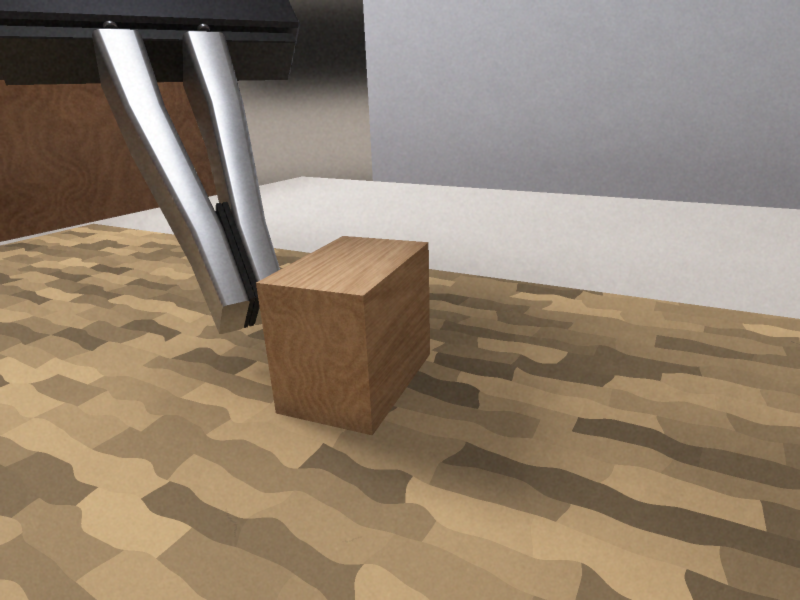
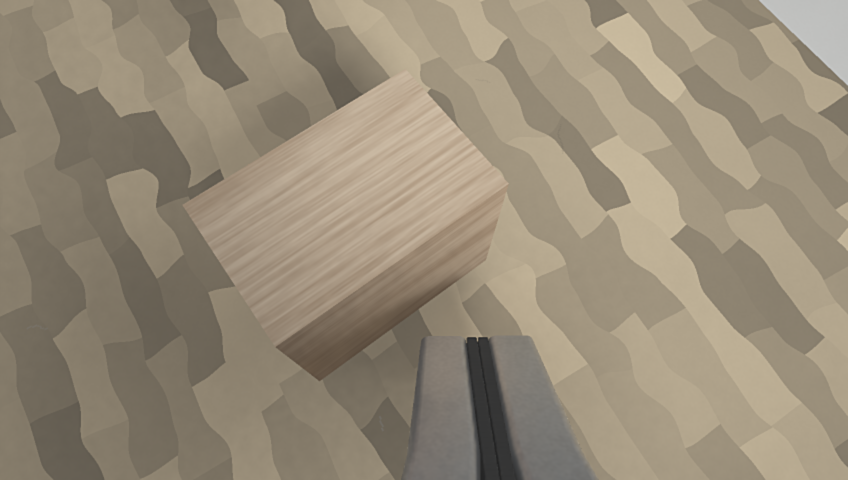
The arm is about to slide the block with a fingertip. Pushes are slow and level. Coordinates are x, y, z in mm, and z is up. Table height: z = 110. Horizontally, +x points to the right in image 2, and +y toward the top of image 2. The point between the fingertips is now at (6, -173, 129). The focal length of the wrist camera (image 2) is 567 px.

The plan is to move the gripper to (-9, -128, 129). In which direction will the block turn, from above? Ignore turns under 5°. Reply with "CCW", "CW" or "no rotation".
CCW

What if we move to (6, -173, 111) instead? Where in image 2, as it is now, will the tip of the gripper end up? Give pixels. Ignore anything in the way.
(468, 396)

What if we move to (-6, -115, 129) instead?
(414, 135)

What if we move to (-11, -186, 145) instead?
(380, 460)
